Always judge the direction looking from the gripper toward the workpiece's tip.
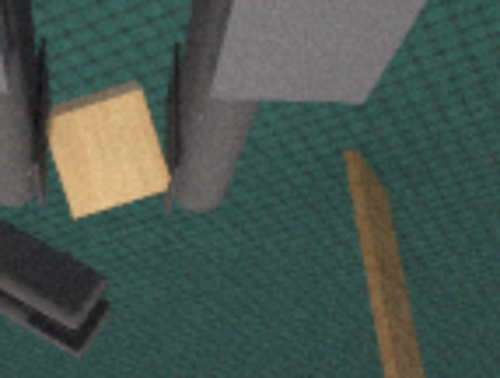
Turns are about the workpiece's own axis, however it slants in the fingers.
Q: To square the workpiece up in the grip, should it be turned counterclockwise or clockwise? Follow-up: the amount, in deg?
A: clockwise, 19°
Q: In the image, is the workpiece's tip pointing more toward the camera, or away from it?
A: away
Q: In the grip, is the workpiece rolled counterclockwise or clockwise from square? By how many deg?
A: counterclockwise, 19°
